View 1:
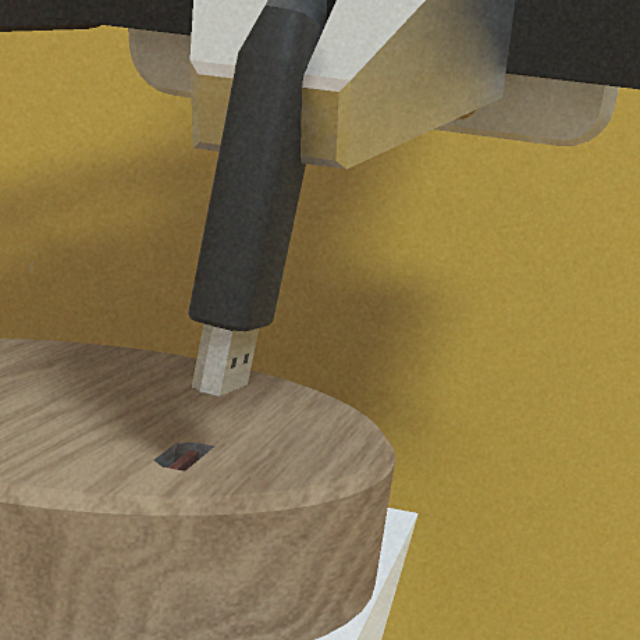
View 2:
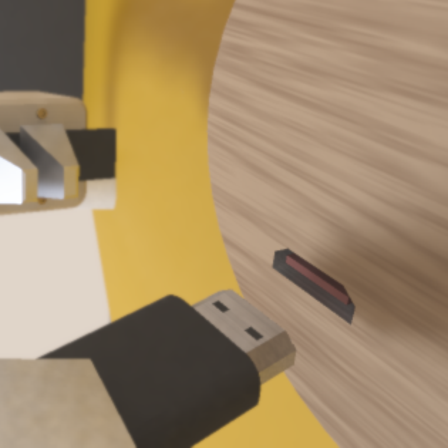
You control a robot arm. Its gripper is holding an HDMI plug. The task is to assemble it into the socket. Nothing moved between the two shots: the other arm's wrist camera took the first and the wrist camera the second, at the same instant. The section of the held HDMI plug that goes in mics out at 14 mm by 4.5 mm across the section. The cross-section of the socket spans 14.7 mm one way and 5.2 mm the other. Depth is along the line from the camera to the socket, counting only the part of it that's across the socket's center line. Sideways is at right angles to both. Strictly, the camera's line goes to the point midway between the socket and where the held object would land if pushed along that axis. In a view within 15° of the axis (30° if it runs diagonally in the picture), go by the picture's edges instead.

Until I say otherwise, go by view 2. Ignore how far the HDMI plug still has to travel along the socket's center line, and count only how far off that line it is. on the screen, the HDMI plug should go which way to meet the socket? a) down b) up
b

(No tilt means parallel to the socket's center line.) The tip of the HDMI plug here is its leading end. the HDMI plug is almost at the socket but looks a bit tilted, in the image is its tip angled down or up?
its tip is angled up.

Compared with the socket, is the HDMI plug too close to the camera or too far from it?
Too far

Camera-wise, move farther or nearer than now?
Nearer
